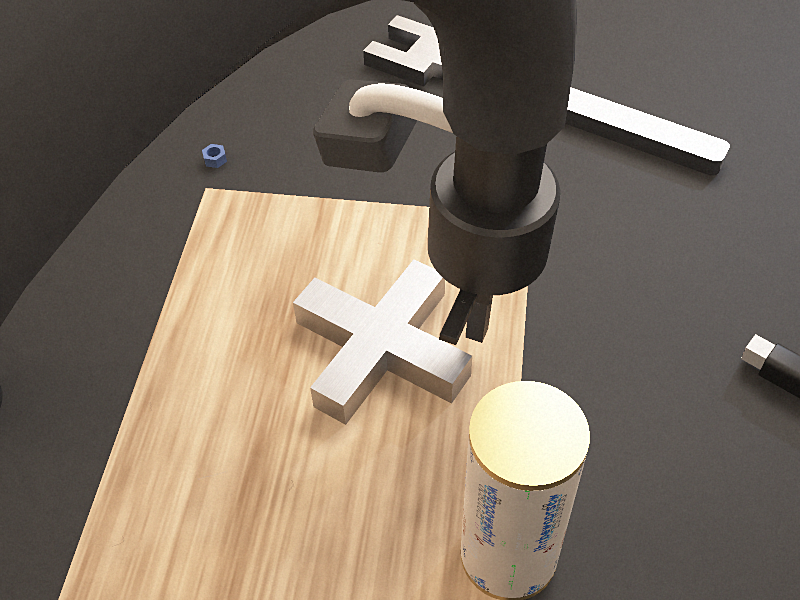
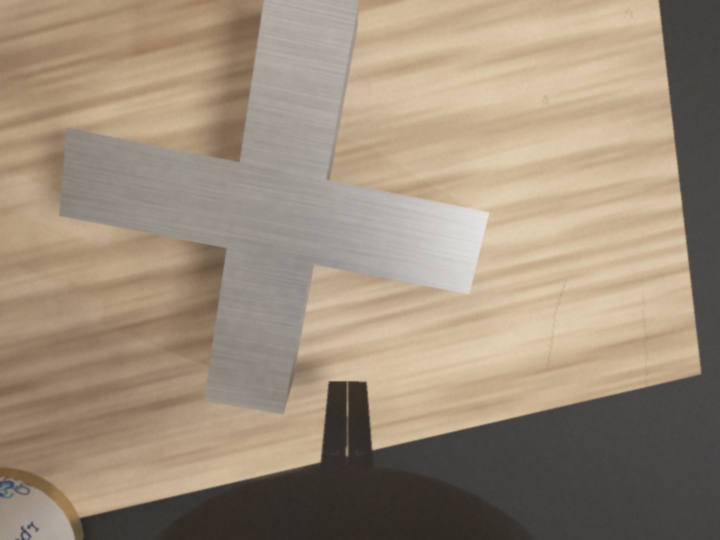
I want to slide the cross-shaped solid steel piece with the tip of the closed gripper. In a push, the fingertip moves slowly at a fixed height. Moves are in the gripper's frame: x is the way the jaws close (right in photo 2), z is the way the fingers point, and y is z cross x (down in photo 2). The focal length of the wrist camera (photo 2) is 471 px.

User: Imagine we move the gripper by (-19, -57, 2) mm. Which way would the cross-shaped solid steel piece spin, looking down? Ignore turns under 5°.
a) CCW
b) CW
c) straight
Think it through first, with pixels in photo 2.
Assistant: The push goes from (347, 395) to (285, 210).
In photo 2, it goes mostly up.
The center of mass is at (281, 212).
The push's line passes through the center of mass.
Pushing up, through the center of mass, slides it with almost no turn.
Answer: c
